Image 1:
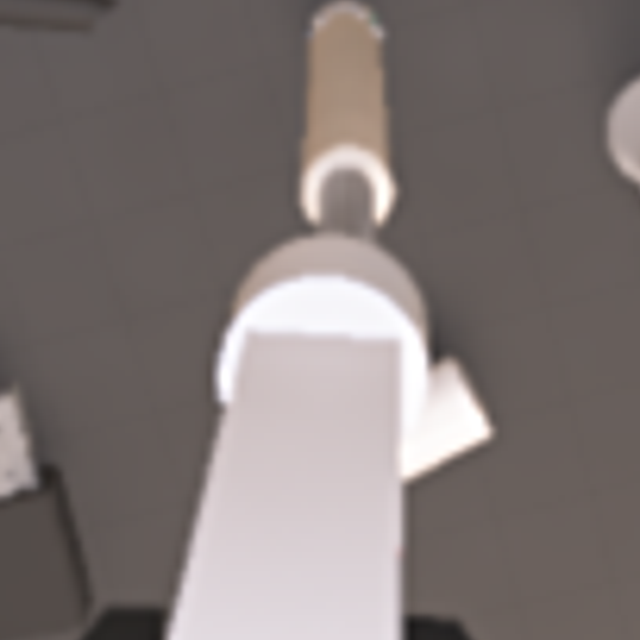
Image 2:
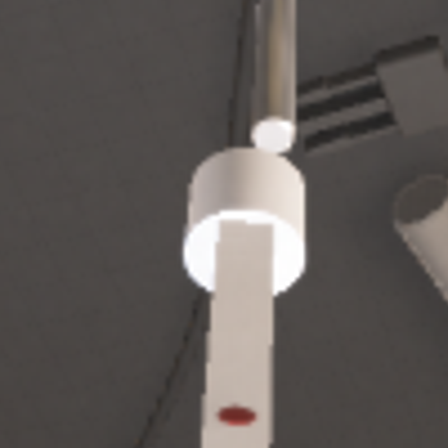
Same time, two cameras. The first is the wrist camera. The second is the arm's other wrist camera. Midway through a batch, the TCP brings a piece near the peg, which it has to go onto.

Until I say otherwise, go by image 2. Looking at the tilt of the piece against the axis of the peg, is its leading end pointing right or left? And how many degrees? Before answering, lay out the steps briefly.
Leading end at (247, 191)
30 mm back along its center line: (240, 337)
If it were straight, that would be at (241, 332)
The difference has a component of 0.8 px left
At about 7.69 px/mm, that's 0.8 / 7.69 = 0.1 mm
Its rear end leans asin(0.1 / 30) = 0° that way
Answer: 0°

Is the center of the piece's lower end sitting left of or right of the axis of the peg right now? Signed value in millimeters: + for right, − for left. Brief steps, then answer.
Leading end at (247, 191), peg at (273, 138)
Gap along the axis ≈ 11.1 mm
Pushed straight on, it lands at (250, 147)
Its miss has a component of 22.7 px left
Scale that way ≈ 6.53 px/mm
Offset = 22.7 / 6.53 = 3.5 mm
Answer: -3.5

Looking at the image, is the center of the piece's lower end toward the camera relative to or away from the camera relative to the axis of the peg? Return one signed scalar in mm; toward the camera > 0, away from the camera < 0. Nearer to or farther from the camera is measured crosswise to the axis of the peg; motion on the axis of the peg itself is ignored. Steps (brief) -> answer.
Image 2: leading end at (247, 191), peg at (273, 138)
Image 1: leading end at (329, 329), peg at (348, 332)
Let g be the gap along the axis, d the offset away from image 2's camera, and s the offset to the right in image 2
s ≈ -3.5 mm
In image 2 it looks 7.9 mm out along the axis: 0.58 g + 0.82 d + 0.01 s = 7.9
In image 1 it looks -1.7 mm across the axis (right is positive): -1.0 d - 0.05 s = -1.7
Solving: g = 11.0 mm, d = 1.9 mm
Answer: -1.9
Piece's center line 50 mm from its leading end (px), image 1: (302, 536)
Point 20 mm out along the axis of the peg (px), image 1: (349, 400)
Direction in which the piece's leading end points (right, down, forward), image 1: [0.04, -0.42, 0.90]
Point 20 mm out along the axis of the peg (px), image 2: (270, 220)
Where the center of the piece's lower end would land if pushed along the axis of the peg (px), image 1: (329, 294)
